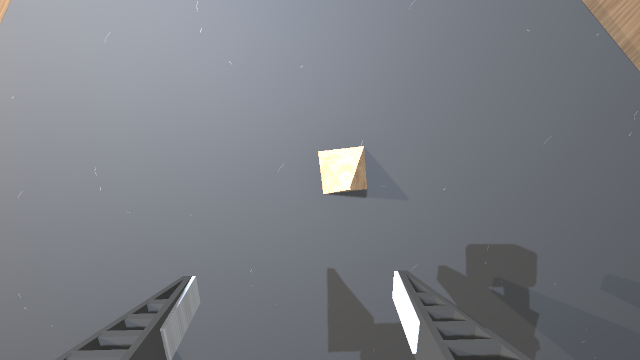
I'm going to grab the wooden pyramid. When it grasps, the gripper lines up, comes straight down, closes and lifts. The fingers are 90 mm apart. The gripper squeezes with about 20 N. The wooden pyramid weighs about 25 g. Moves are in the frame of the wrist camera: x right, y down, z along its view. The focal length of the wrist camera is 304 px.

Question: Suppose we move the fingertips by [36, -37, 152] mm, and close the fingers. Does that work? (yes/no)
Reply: yes

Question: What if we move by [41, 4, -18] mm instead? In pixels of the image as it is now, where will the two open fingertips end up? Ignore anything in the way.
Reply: [282, 314] and [504, 308]

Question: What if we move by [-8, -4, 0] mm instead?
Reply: [180, 279] and [375, 274]

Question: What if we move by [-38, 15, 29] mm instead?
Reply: [152, 297] and [313, 293]

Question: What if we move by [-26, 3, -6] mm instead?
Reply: [133, 300] and [337, 295]

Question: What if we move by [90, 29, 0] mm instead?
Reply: [394, 351] and [587, 346]

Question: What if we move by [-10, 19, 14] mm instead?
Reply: [189, 317] and [366, 312]

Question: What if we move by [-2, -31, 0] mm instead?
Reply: [193, 222] and [387, 217]

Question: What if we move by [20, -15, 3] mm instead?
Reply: [242, 255] and [432, 250]
